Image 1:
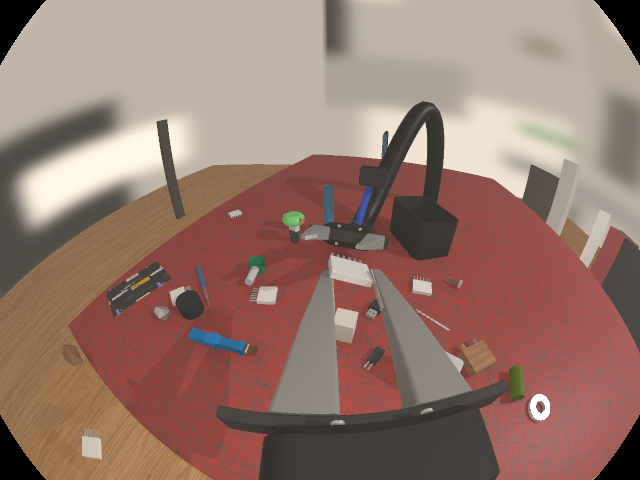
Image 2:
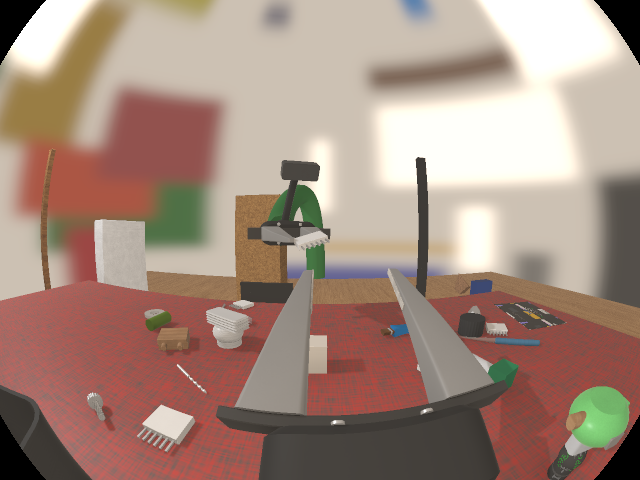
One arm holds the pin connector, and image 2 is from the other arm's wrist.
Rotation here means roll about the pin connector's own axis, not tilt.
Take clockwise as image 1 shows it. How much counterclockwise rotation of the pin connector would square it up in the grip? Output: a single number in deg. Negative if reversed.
17
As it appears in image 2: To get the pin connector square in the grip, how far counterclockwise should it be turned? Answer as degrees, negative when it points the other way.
-17
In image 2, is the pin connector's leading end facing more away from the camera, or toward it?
Toward
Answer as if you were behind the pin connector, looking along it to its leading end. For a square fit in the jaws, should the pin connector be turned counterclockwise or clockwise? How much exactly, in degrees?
Counterclockwise, 17°
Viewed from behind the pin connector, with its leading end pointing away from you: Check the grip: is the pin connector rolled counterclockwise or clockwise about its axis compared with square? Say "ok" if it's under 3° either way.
Clockwise
